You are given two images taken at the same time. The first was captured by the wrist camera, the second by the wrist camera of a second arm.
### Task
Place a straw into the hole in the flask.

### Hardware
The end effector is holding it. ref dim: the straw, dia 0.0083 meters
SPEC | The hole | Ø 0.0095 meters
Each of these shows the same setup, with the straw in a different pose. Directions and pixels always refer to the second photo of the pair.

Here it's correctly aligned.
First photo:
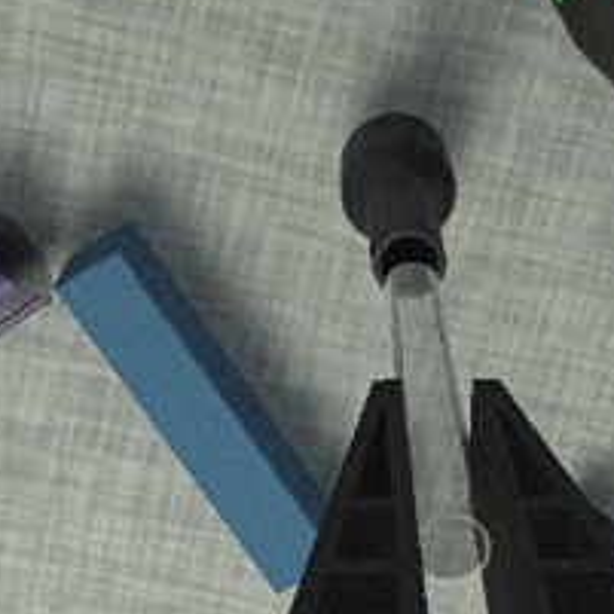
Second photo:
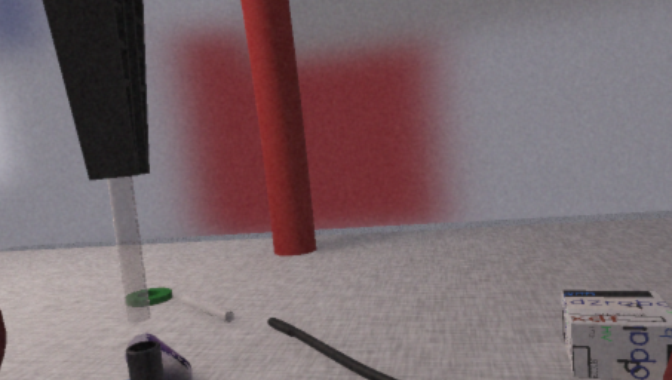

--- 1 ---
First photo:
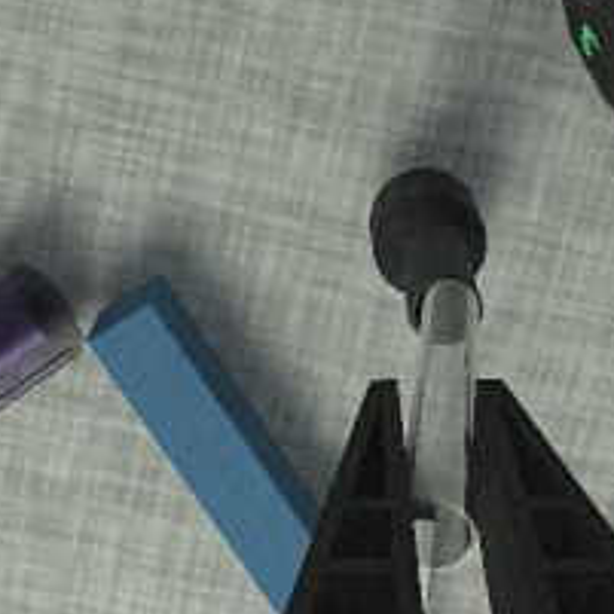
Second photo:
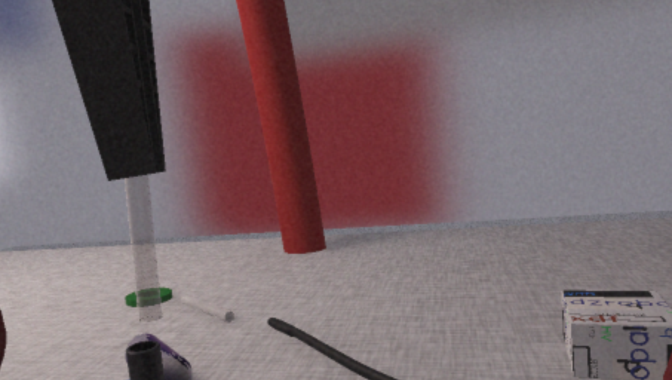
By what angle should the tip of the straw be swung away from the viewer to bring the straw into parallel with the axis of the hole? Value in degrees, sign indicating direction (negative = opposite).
5.4
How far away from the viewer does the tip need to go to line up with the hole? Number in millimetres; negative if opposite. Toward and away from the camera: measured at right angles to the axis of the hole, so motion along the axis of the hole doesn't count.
1.4

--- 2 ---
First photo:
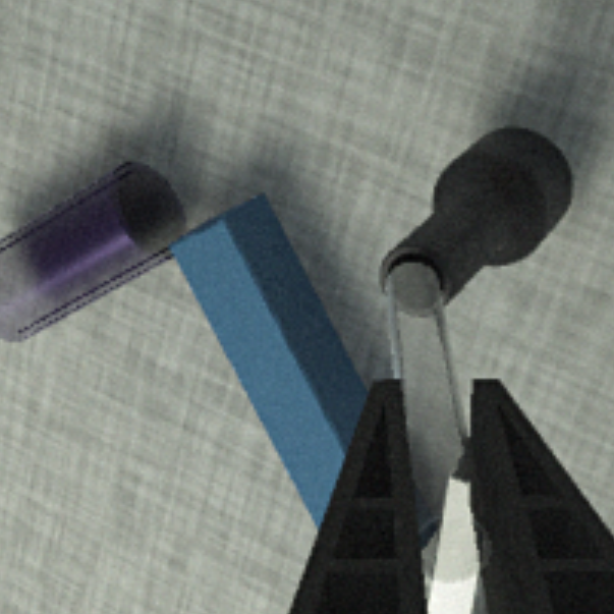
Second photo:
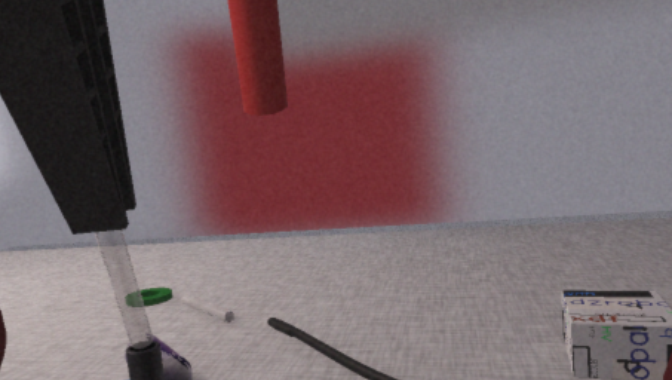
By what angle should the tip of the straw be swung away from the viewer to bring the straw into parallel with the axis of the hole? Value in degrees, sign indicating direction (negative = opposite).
-22.7
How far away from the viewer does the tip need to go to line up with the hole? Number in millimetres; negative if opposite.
0.4

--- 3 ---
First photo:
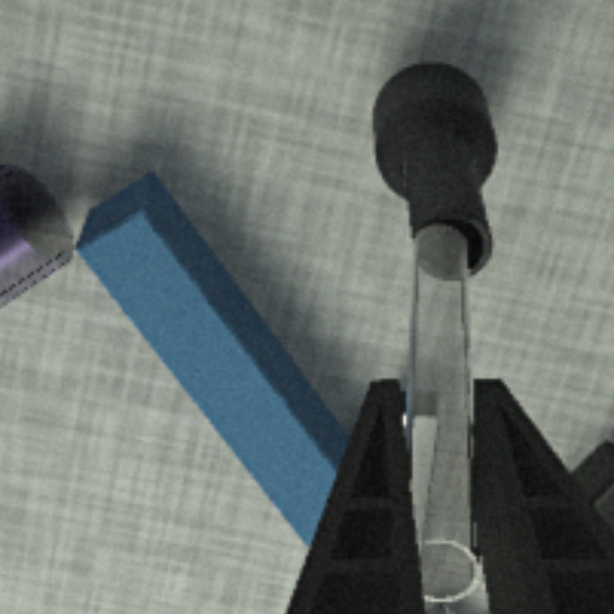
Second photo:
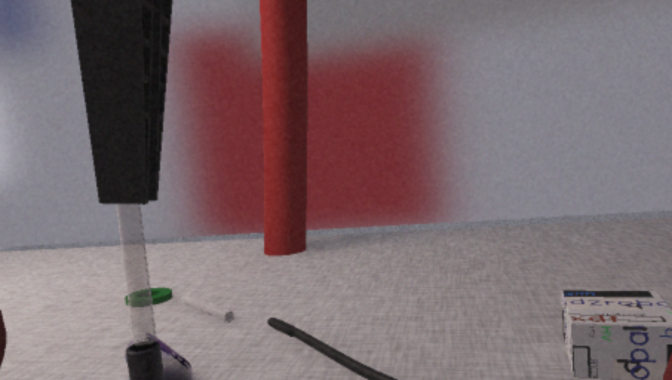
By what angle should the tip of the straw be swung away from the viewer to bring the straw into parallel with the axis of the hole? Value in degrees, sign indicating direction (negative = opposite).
4.0
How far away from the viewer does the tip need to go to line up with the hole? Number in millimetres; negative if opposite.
-1.9
